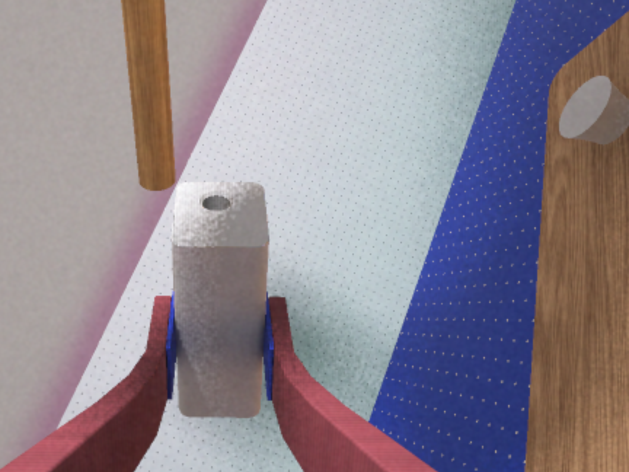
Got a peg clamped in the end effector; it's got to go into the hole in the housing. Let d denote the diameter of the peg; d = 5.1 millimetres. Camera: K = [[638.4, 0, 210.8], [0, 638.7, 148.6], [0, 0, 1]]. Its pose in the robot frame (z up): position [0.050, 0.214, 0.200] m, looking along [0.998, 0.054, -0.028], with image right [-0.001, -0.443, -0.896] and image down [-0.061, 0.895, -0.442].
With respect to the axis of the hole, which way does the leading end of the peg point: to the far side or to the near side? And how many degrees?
3° to the far side
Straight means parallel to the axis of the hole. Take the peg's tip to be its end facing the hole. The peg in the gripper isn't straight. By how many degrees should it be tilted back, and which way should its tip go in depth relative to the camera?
3°, tip toward the camera
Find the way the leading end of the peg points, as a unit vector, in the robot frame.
[0.50, 0.77, -0.40]
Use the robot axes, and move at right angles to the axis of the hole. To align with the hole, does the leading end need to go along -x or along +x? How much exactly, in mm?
22.0 mm +x
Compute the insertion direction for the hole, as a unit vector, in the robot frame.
[0.44, 0.80, -0.40]
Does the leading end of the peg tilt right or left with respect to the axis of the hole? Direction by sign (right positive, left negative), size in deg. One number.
1
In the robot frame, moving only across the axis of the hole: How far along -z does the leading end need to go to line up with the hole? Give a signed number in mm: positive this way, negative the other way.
2.7
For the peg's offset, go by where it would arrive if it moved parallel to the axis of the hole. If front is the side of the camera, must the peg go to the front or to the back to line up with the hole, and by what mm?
To the back, 24.3 mm.
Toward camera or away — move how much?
24.3 mm away from the camera.
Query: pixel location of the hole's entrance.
(216, 200)
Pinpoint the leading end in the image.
(157, 180)
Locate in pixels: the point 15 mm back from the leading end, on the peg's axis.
(149, 84)
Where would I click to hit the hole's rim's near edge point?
(217, 209)
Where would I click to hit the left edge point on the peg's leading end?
(139, 180)
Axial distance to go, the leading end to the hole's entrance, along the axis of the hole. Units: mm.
20.5 mm
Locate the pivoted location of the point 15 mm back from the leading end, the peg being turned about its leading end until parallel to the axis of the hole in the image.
(152, 81)
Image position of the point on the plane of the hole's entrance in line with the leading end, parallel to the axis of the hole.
(163, 291)
